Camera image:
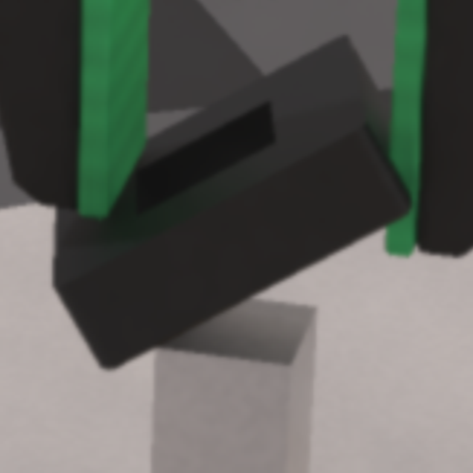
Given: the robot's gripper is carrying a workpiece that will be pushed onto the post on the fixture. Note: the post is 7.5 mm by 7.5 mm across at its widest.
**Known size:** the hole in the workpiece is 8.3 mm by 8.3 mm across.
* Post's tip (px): [237, 327]
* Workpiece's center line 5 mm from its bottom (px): [208, 163]
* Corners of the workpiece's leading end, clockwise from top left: [103, 267], [393, 114], [417, 212], [102, 378]
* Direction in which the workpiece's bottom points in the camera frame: [0.48, 0.84, 0.25]
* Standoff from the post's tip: 6 mm
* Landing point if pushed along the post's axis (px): [248, 341]
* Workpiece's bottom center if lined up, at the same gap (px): [241, 228]
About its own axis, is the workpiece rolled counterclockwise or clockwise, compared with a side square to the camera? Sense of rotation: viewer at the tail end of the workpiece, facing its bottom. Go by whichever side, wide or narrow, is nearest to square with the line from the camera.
Clockwise
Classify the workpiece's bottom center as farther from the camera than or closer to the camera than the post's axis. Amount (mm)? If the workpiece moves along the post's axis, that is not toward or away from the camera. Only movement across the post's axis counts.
2 mm closer
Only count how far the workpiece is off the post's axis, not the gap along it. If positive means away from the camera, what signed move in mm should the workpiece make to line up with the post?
+2 mm
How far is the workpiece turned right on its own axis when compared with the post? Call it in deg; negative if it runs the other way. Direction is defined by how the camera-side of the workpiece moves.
15
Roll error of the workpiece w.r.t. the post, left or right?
Right
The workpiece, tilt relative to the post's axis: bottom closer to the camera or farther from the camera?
Closer
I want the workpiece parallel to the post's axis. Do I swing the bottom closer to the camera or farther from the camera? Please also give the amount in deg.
6° farther
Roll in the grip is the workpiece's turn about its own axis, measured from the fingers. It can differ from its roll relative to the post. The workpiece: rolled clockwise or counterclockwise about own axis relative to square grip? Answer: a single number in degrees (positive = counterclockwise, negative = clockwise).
16
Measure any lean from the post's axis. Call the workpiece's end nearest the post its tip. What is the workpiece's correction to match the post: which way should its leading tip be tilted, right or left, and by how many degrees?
Left, 31 degrees
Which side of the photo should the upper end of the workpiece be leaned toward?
The right.
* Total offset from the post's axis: 2 mm
